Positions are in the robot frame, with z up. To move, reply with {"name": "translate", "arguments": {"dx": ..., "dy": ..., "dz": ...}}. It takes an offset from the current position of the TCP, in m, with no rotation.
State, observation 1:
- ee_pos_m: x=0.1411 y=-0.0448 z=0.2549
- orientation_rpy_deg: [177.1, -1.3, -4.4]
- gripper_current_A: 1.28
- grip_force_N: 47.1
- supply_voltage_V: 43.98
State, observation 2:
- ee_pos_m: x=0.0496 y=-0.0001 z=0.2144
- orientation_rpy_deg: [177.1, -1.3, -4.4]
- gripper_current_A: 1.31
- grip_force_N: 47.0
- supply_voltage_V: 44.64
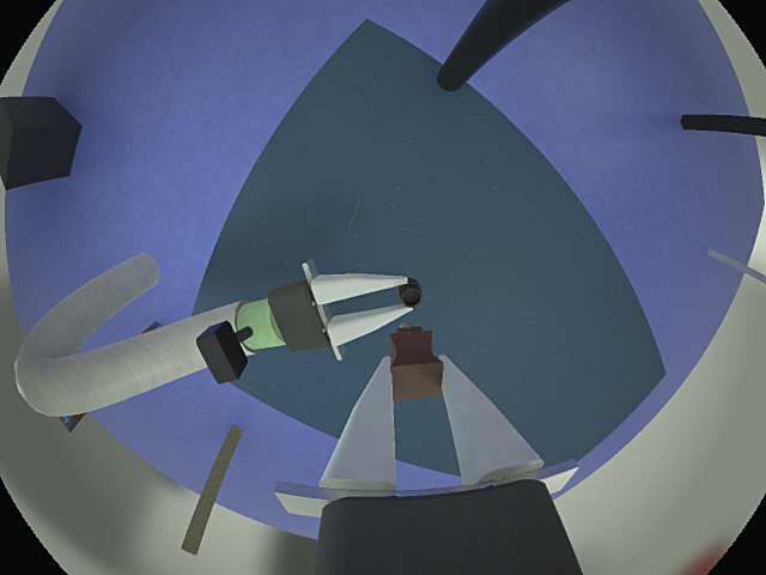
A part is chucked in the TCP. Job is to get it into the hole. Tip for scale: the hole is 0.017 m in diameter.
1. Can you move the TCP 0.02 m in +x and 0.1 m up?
{"name": "translate", "arguments": {"dx": 0.0200, "dy": 0.0000, "dz": 0.1000}}
